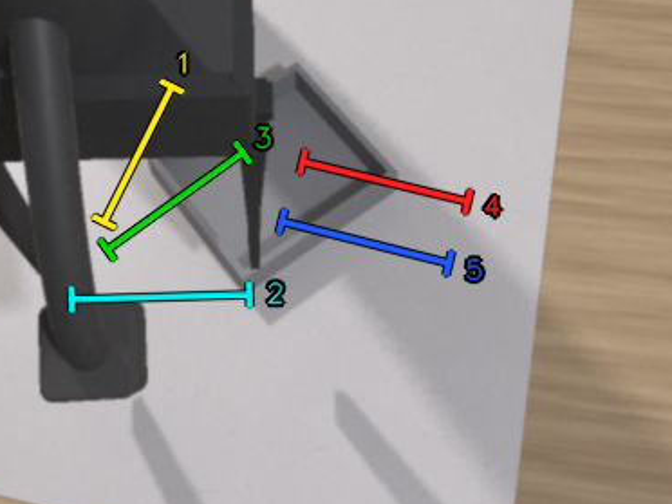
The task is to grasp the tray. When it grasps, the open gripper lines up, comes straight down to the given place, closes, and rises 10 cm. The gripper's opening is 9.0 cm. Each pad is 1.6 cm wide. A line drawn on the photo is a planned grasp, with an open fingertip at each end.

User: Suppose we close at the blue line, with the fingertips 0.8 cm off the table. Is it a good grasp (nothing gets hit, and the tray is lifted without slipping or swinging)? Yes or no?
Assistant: Yes
